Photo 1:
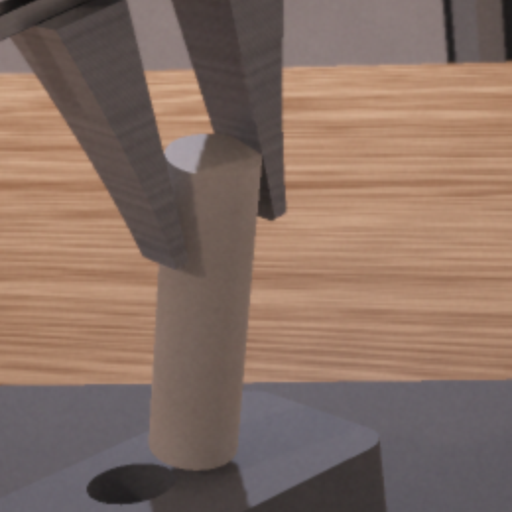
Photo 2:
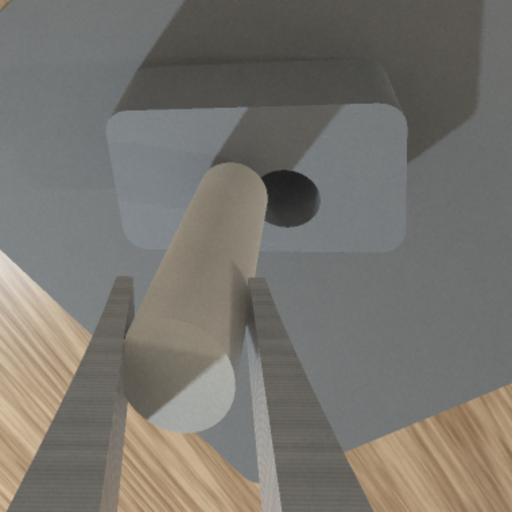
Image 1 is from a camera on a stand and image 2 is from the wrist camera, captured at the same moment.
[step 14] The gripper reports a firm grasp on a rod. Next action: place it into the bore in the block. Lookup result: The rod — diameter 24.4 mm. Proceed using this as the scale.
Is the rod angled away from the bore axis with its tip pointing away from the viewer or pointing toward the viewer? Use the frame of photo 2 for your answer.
away
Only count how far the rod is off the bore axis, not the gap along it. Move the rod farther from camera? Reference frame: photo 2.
Yes
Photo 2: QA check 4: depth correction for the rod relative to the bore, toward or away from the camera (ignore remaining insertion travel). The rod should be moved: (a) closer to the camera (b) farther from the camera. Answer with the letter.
b
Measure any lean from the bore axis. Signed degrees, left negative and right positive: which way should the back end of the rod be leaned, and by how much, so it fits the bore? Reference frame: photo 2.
+3.8°
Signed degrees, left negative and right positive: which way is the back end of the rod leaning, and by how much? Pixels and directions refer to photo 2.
-3.8°
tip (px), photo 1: (193, 444)
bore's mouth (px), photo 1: (131, 483)
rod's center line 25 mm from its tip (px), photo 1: (198, 367)
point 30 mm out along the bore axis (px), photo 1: (115, 383)
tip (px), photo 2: (232, 196)
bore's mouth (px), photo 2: (285, 199)
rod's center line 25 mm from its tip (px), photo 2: (221, 229)
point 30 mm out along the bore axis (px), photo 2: (286, 260)
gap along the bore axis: 6.3 mm
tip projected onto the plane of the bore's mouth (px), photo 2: (233, 185)
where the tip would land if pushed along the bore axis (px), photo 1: (196, 465)
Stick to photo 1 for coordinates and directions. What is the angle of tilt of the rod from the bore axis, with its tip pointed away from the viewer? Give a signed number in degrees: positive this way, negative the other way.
9.7
